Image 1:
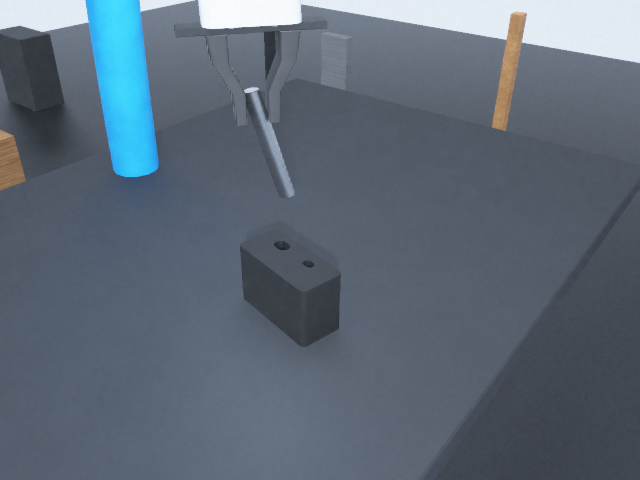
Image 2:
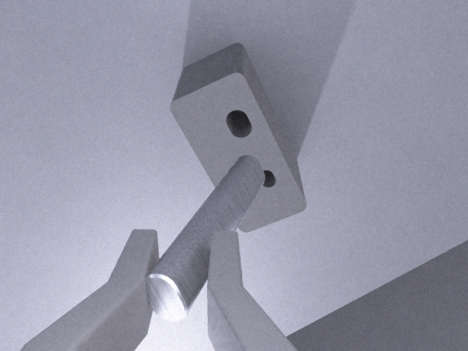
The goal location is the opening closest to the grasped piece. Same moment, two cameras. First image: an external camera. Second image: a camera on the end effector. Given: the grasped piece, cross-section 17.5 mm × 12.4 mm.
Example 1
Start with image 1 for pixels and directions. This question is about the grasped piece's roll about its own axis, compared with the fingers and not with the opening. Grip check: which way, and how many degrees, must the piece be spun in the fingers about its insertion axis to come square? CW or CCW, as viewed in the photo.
CW 29°

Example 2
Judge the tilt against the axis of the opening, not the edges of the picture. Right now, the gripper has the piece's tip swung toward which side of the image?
Right

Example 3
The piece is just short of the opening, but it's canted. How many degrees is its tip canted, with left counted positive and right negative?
-17°

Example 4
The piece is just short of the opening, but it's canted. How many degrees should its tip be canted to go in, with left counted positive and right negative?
+17°

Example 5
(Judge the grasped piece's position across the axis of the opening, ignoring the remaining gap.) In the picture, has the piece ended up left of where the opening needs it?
No

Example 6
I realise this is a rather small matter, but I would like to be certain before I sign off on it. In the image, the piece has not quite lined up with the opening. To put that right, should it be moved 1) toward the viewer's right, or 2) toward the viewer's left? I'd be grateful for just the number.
2

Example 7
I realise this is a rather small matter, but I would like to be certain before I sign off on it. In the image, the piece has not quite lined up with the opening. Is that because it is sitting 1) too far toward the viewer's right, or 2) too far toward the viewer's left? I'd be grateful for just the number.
1

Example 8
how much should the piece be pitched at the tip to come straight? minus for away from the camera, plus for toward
-3°

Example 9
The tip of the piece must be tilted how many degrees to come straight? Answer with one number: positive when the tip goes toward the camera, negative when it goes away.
-3°

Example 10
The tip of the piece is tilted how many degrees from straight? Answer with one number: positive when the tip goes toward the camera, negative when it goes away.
+3°
